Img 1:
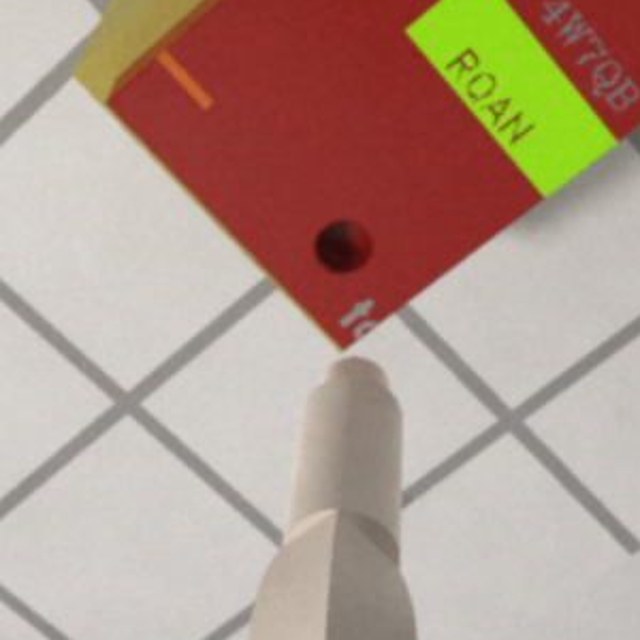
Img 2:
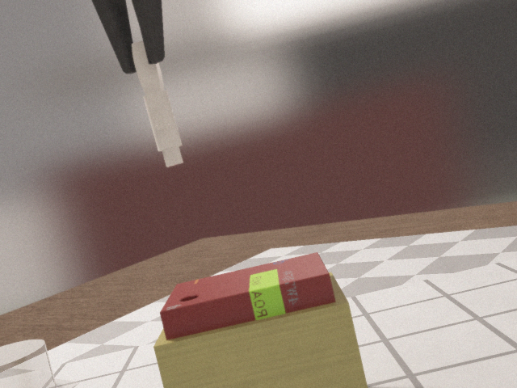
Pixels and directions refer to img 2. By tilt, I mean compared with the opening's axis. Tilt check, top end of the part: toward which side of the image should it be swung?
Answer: Right
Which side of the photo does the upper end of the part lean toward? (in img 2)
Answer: The left.
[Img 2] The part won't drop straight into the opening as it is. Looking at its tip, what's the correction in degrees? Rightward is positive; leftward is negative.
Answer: -2°
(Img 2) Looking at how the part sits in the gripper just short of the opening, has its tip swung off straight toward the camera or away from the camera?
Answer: Its tip has swung 2° toward the camera.
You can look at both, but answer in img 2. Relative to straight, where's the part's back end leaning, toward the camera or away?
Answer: It's leaning away from the camera.
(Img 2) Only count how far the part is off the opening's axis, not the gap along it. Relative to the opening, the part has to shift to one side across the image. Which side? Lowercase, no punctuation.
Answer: left
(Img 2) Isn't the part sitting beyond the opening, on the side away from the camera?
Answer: Yes
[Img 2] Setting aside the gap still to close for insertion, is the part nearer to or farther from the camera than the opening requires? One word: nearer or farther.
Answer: farther
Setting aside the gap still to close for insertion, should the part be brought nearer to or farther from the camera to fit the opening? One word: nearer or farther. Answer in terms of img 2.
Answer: nearer
